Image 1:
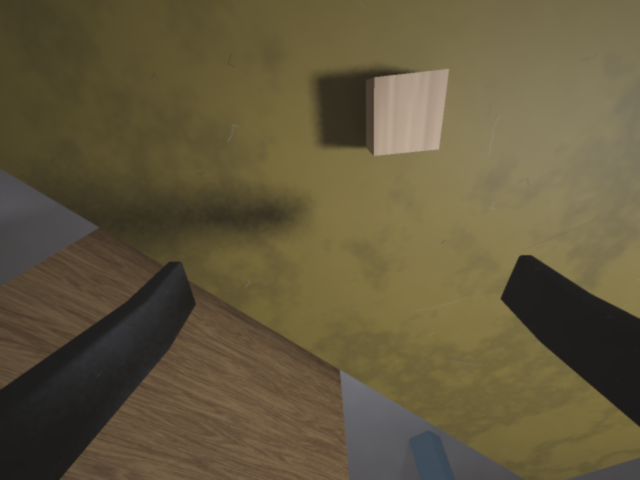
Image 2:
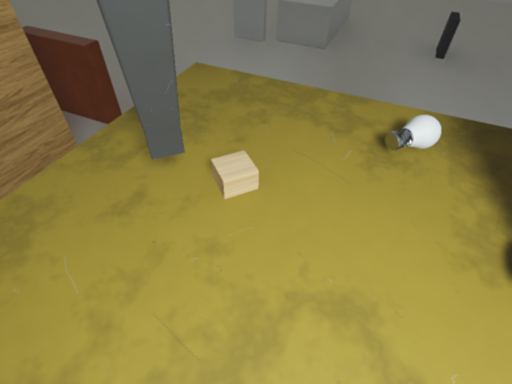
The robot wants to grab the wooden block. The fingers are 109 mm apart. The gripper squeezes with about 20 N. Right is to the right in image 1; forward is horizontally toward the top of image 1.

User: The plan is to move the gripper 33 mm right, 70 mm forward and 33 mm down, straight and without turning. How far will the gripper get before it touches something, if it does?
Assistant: All the way

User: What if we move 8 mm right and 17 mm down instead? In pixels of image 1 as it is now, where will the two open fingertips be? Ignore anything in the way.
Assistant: [228, 258] and [501, 253]

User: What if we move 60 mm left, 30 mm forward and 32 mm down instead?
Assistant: [49, 172] and [329, 167]

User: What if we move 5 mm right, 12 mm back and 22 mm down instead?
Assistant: [229, 274] and [476, 270]
